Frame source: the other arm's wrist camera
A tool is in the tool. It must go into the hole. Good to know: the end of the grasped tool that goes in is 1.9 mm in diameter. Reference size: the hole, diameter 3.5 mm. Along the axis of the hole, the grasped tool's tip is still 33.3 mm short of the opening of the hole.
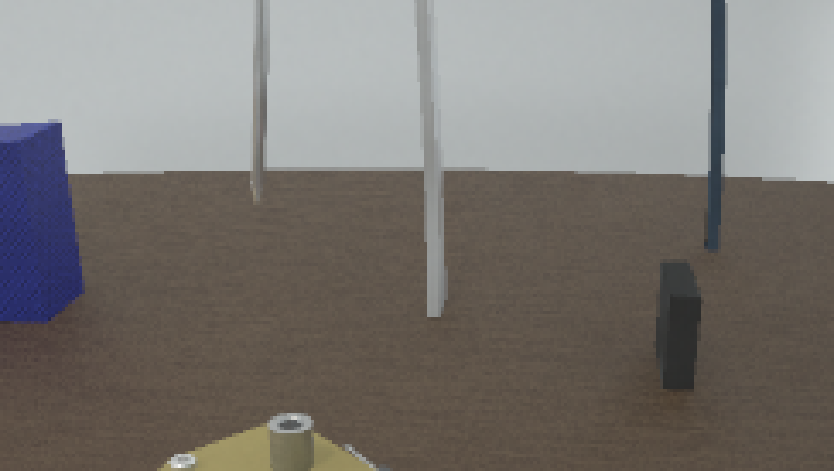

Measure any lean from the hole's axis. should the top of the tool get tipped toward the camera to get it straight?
yes

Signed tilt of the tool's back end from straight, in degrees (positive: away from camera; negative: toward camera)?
+6°

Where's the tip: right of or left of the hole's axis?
left

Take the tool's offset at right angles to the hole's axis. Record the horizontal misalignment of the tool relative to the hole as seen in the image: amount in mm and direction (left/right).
2.4 mm left
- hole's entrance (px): (290, 423)
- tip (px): (256, 203)
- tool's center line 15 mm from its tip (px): (259, 94)
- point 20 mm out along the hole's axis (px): (281, 296)
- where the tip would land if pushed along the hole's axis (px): (273, 420)
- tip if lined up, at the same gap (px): (274, 204)
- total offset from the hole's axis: 2.8 mm
